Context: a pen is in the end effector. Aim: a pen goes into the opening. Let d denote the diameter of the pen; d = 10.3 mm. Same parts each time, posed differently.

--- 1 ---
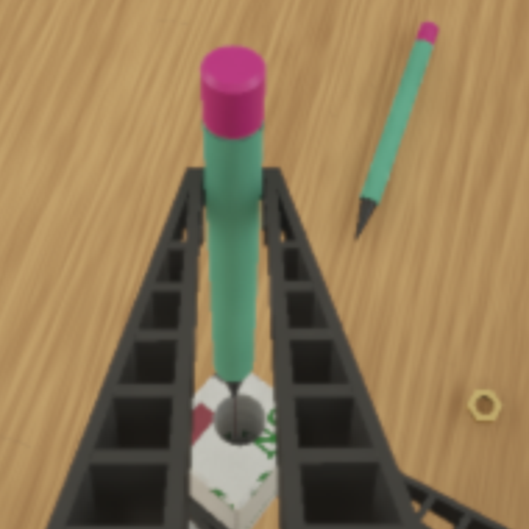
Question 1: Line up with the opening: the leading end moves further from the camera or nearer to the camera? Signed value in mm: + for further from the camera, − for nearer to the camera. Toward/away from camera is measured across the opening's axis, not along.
-5.6
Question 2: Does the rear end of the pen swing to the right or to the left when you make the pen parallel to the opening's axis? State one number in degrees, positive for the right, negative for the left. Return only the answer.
0
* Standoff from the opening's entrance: 2.6 mm

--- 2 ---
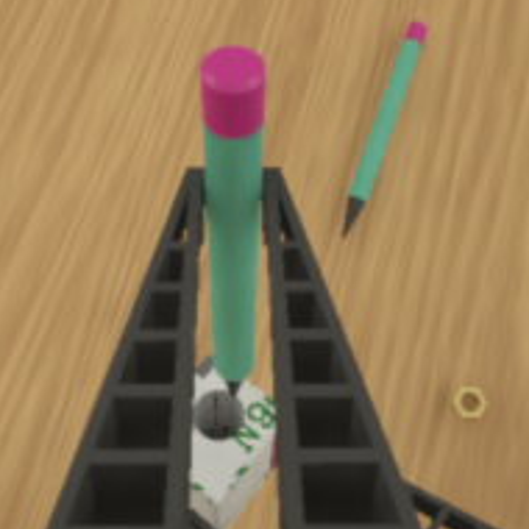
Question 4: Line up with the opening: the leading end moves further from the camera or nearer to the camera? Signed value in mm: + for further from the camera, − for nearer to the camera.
-3.5
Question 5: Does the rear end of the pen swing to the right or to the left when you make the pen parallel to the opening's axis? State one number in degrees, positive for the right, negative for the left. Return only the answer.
0
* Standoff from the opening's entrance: 4.2 mm

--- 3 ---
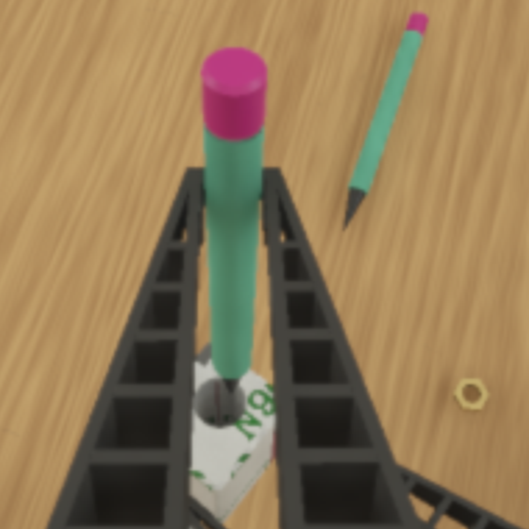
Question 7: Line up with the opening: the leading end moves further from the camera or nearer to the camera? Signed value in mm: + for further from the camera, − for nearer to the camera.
-2.6
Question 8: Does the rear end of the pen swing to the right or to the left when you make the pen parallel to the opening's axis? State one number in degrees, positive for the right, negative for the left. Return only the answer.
0
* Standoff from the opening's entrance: 0.2 mm

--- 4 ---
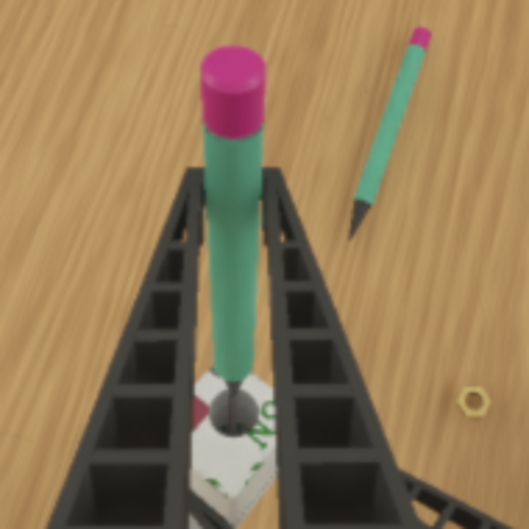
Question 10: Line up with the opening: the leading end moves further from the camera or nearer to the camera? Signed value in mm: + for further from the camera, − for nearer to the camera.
0.0
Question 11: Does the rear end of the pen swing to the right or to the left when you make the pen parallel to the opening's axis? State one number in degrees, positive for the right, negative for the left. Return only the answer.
0
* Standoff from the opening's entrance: 11.9 mm

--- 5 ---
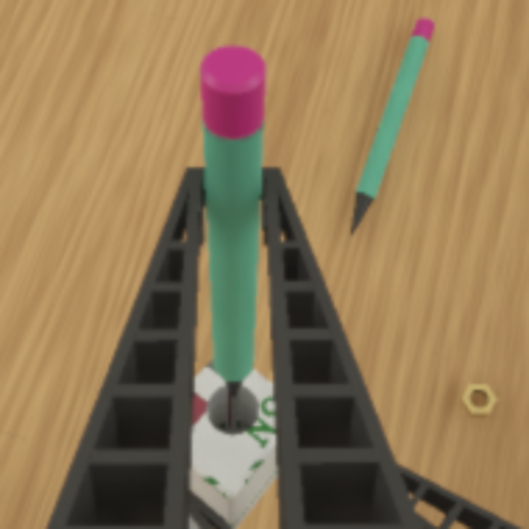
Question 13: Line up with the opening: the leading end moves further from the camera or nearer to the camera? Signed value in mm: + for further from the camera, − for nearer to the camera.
-2.5
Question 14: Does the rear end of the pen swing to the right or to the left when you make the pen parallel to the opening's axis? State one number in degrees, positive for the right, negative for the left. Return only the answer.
0
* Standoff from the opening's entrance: 2.8 mm

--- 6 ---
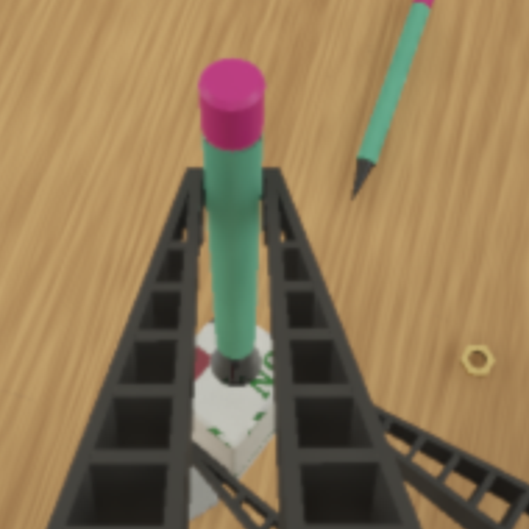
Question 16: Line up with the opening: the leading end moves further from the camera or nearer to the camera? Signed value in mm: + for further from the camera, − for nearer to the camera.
1.6
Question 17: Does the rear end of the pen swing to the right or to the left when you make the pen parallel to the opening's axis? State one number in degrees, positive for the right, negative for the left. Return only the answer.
0
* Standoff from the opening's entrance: 0.2 mm

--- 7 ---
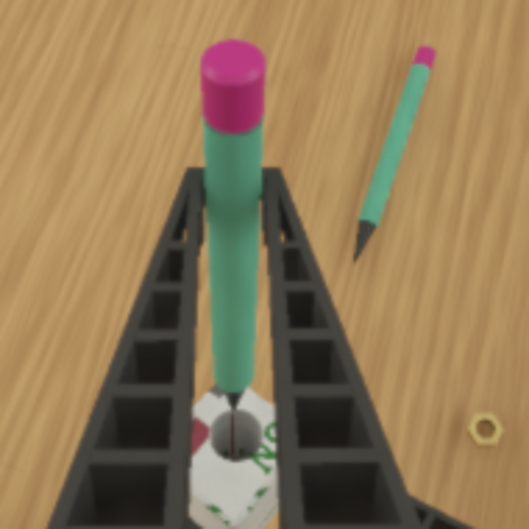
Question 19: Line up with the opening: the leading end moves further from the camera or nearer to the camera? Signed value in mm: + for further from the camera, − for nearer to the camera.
-5.9
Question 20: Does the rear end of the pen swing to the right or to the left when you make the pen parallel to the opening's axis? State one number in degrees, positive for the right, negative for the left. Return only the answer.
0
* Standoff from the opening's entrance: 2.9 mm

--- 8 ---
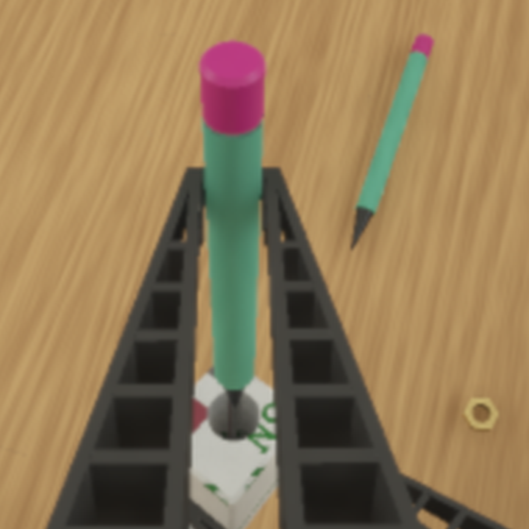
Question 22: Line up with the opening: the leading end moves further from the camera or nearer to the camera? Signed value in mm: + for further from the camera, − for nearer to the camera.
-1.3
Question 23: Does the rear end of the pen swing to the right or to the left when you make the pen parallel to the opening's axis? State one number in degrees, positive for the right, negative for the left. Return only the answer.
0
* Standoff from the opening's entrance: 3.1 mm
